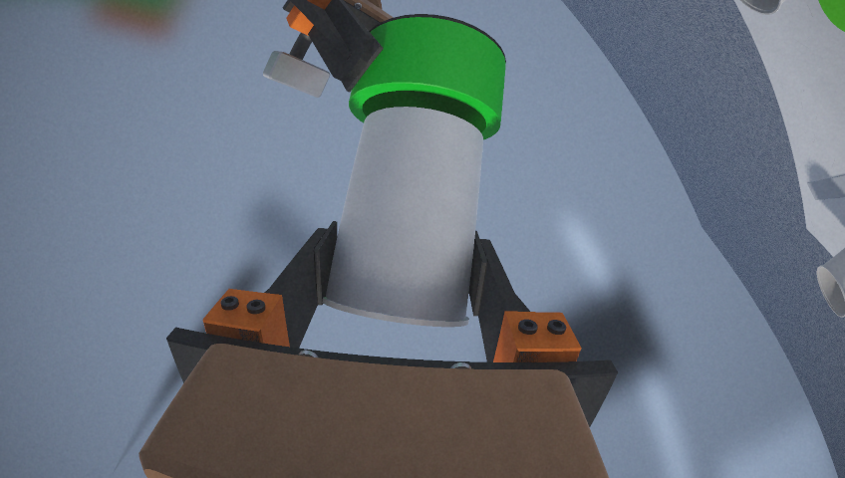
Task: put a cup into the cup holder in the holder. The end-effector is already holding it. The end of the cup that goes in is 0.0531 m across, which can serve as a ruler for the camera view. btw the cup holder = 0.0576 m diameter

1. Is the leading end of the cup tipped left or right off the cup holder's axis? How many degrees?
Right, 1°
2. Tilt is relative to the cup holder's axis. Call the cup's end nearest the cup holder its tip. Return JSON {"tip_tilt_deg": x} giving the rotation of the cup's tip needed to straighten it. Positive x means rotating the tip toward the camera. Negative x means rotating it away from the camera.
{"tip_tilt_deg": 2}
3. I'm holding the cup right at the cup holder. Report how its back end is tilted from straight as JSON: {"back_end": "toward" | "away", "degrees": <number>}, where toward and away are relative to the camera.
{"back_end": "toward", "degrees": 2}
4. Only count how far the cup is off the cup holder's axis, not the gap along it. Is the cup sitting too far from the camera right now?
No
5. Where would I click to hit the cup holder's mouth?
[423, 118]
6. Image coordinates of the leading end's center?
[423, 133]
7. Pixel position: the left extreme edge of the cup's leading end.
[364, 125]
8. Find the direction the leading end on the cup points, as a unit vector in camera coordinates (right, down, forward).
[0.15, -0.98, 0.09]
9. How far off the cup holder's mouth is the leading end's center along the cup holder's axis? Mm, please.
9.1 mm
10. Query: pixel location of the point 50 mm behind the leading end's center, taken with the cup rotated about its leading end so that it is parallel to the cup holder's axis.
[406, 246]
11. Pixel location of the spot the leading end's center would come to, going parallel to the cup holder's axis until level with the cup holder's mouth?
[426, 115]
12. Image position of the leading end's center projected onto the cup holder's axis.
[420, 136]
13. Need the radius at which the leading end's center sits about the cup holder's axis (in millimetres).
4.9 mm
